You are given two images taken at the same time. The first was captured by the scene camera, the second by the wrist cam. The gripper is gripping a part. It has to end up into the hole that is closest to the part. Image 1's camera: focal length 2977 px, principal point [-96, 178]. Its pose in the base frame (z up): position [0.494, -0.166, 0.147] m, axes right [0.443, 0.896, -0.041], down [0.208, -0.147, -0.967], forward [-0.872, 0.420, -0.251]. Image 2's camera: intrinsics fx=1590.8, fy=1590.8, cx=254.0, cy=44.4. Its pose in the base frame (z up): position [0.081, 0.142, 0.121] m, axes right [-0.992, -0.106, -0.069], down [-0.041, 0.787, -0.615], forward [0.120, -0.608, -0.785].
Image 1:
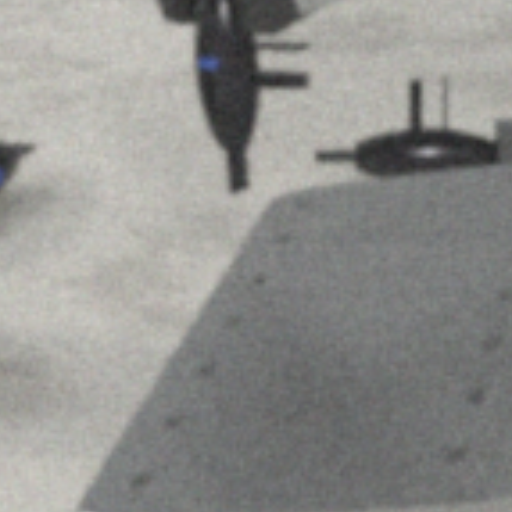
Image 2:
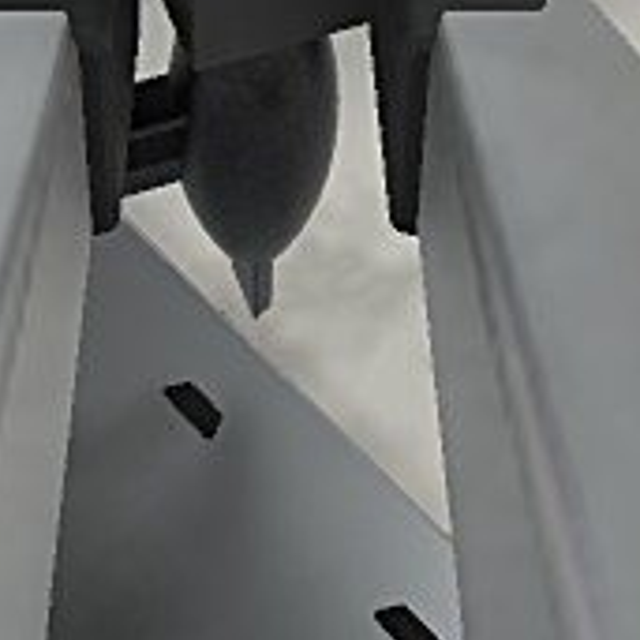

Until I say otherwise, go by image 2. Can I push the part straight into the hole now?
Not yet. Tilt the part's tail end 2° right and 4° away from the camera, pivoting on its tip. Twist it 21° counterclockwise, as seen from its tail end. Move the part 3.8 mm left and 4.4 mm towards the camera. Then push it straight in.
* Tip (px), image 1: [238, 191]
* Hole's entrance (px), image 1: [282, 240]
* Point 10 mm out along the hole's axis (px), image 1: [272, 181]
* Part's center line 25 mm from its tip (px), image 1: [225, 41]
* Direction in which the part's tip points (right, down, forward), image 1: [0.11, 0.97, 0.21]
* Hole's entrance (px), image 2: [195, 407]
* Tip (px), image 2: [253, 289]
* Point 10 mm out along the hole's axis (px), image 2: [197, 331]
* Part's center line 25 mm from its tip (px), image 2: [253, 69]
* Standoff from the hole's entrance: 9.1 mm
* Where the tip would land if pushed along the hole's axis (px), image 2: [248, 358]
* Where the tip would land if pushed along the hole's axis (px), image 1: [247, 244]
